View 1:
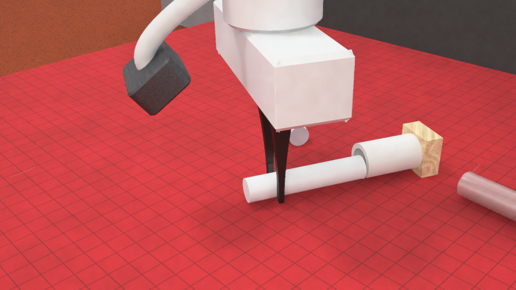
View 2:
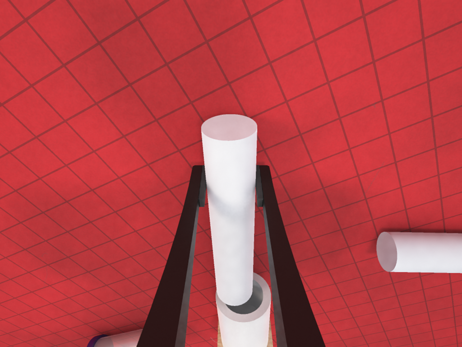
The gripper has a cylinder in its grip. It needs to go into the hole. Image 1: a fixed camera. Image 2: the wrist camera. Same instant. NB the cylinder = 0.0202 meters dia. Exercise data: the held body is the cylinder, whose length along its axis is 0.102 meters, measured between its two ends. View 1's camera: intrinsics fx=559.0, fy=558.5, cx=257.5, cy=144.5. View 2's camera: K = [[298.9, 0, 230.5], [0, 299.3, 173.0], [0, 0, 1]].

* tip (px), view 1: (360, 166)
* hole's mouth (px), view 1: (359, 160)
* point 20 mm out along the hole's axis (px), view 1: (338, 165)
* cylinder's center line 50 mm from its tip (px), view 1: (306, 178)
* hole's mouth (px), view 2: (243, 294)
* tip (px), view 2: (234, 288)
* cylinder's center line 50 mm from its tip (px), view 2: (232, 227)
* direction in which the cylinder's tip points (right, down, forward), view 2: [0.03, 0.80, 0.60]
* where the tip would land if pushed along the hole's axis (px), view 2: (234, 290)
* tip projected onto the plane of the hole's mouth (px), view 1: (362, 166)
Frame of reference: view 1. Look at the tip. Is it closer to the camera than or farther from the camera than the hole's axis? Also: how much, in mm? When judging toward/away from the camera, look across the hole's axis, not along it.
closer, 2 mm
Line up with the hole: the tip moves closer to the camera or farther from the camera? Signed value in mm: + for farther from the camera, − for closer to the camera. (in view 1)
2
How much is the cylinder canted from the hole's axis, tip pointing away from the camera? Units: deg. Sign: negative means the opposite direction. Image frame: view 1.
-2
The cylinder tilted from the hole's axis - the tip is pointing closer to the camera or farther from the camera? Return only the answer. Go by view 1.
closer
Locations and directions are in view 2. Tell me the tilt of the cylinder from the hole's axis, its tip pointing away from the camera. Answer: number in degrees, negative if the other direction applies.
-1
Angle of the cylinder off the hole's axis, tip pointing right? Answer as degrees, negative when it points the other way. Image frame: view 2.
-1
